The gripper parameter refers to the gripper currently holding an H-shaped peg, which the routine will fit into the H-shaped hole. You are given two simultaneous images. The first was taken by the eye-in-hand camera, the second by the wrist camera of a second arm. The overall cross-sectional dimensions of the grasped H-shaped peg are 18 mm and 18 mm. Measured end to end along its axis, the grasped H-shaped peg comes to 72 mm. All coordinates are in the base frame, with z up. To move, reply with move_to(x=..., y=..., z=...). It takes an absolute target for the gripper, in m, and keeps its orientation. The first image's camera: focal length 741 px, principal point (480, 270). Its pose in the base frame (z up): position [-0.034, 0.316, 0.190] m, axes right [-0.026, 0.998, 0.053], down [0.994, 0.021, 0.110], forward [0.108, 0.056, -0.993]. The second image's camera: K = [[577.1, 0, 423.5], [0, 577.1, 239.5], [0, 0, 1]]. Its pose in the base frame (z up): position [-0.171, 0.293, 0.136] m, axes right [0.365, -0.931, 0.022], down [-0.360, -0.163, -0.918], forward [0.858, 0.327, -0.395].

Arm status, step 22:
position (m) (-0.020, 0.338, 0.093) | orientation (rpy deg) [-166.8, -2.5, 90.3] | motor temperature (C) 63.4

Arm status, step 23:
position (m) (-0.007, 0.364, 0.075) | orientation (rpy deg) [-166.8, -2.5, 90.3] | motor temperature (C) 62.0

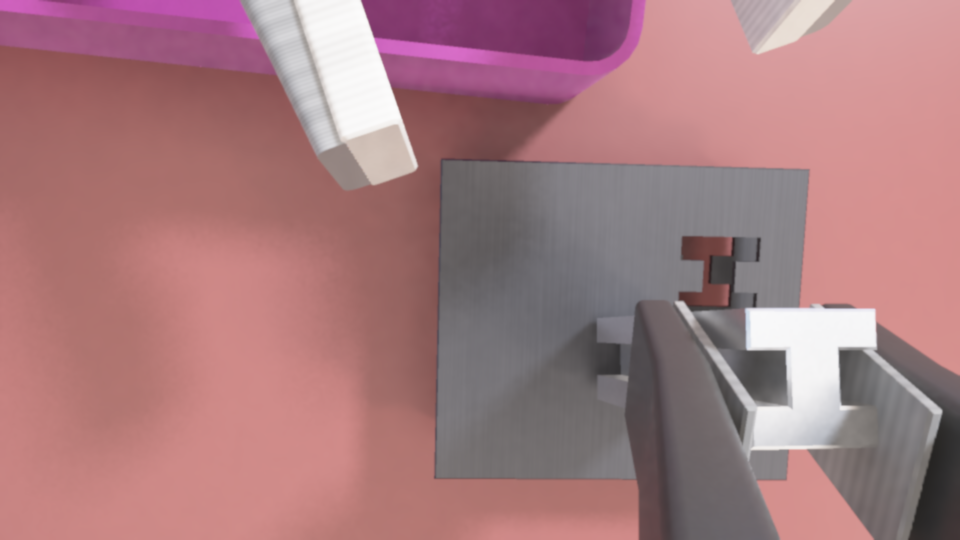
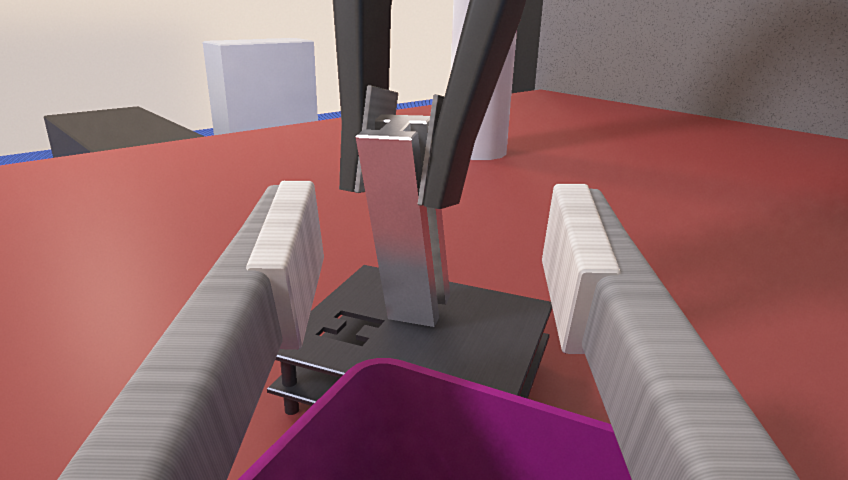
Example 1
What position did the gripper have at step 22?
(-0.020, 0.338, 0.093)
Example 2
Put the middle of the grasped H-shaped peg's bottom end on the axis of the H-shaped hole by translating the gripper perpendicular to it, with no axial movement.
move_to(x=-0.026, y=0.383, z=0.075)
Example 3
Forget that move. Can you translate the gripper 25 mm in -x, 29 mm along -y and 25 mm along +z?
move_to(x=-0.032, y=0.335, z=0.100)
